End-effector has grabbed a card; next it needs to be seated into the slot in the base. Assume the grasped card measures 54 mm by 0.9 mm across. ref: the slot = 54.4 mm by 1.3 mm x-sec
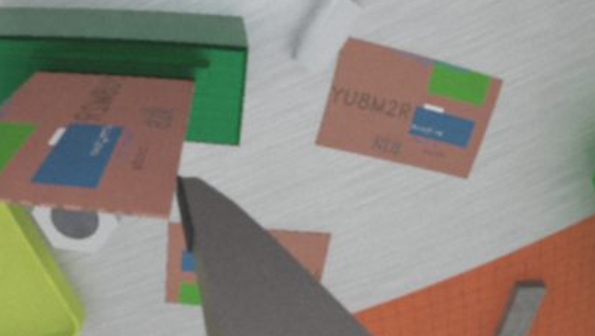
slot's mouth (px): x=115, y=75
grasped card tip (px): x=113, y=77
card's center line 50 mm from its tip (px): x=76, y=134
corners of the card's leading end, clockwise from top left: x=40, y=72, x=190, y=80, x=190, y=83, x=40, y=74
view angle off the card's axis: 20°
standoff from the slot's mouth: 2 mm
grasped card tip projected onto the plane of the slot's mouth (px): x=115, y=75
